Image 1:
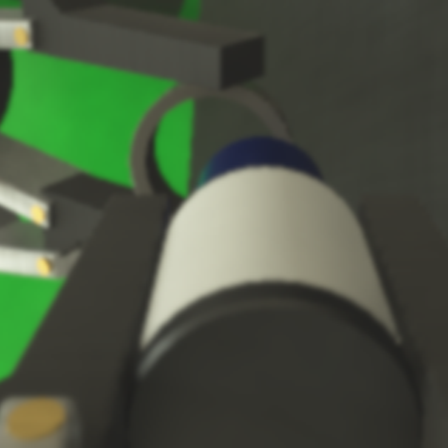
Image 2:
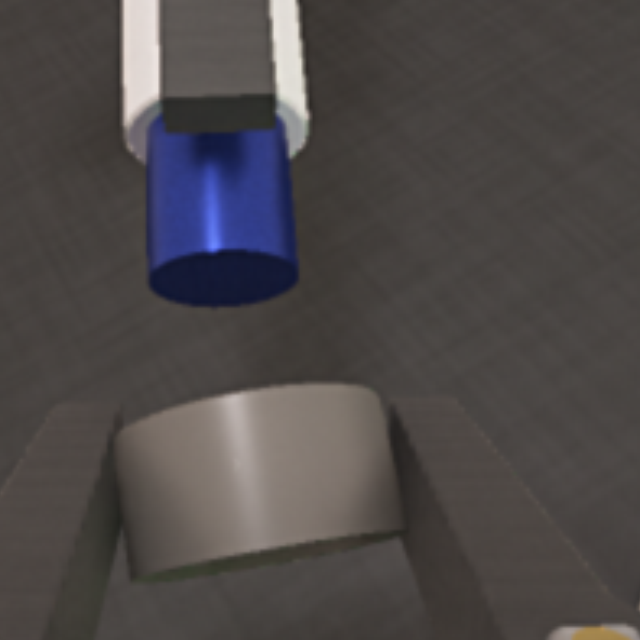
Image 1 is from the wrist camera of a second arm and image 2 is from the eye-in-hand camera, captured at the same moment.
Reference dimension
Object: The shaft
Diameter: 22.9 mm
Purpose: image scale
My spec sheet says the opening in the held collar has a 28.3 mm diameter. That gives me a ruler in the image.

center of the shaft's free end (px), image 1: (261, 197)
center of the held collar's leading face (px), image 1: (211, 163)
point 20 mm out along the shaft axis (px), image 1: (259, 160)
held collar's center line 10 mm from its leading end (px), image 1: (214, 153)
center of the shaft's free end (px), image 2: (223, 280)
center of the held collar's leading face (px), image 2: (246, 423)
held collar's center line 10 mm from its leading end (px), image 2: (260, 499)
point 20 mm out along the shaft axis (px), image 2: (230, 409)
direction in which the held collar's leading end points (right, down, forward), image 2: [-0.17, -0.93, 0.33]
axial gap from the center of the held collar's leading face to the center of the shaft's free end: 24.4 mm
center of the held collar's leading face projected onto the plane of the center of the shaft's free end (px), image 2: (237, 253)
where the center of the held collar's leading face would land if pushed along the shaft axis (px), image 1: (205, 208)
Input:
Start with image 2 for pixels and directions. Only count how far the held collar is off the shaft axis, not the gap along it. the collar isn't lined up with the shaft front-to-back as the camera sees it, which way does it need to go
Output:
back, away from the camera
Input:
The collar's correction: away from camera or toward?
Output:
Away from the camera.
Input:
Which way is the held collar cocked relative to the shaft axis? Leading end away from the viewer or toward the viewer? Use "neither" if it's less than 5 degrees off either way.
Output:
neither
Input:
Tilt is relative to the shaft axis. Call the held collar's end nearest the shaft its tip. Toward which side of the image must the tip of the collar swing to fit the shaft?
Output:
Right
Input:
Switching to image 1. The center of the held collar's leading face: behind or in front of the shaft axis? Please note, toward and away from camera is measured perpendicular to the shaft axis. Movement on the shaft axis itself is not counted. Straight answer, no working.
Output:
behind
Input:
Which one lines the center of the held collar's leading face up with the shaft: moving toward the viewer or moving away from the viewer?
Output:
toward
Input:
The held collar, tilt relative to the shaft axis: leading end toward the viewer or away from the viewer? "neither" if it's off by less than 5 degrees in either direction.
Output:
toward
